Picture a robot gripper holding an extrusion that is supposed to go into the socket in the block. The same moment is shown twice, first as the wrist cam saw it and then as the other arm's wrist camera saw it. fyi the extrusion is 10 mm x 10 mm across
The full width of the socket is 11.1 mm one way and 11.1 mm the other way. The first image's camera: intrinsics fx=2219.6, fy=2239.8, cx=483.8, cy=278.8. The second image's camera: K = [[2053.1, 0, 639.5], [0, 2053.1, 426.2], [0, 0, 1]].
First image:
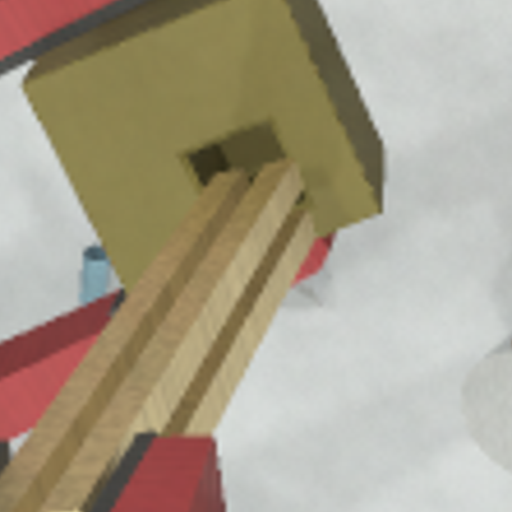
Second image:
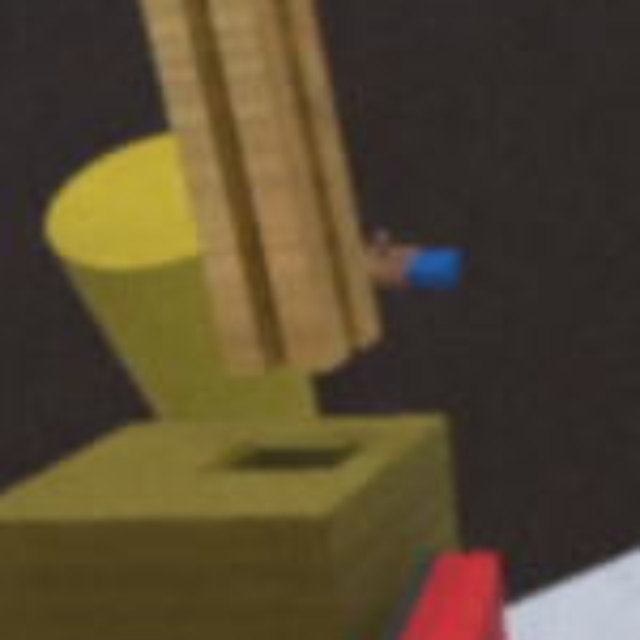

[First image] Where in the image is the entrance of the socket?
(246, 179)
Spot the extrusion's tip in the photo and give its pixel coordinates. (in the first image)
(265, 205)
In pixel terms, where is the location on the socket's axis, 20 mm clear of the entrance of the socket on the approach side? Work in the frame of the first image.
(232, 237)
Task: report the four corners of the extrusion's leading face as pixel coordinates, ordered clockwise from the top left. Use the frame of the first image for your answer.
(215, 173), (295, 157), (316, 237), (236, 252)
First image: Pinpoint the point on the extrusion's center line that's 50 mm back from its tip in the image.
(169, 362)
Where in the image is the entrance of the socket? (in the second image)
(289, 453)
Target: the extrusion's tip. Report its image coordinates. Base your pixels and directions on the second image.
(306, 355)
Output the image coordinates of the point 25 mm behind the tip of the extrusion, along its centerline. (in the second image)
(244, 77)
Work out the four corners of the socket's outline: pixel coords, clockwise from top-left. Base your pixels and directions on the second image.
(207, 470), (254, 439), (368, 436), (328, 467)
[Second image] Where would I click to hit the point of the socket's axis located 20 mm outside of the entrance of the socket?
(265, 229)
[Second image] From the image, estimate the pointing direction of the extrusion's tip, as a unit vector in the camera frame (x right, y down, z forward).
[0.16, 0.94, 0.30]
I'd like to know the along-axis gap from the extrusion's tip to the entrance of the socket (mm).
8 mm
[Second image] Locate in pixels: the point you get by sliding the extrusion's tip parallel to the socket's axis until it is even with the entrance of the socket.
(315, 445)
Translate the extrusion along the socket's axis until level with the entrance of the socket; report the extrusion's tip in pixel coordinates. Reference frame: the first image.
(270, 182)
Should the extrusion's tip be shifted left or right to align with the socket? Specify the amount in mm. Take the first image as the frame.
Left, 3 mm
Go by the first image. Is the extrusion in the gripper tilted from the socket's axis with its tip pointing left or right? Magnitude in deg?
Right, 7°
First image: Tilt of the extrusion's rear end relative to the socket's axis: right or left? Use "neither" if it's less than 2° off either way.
Left
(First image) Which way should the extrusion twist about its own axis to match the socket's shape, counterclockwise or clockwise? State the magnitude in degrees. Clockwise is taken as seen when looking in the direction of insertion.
Counterclockwise, 9°
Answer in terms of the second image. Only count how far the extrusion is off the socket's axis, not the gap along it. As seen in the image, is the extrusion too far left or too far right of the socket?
Too far right
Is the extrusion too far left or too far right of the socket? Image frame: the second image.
right
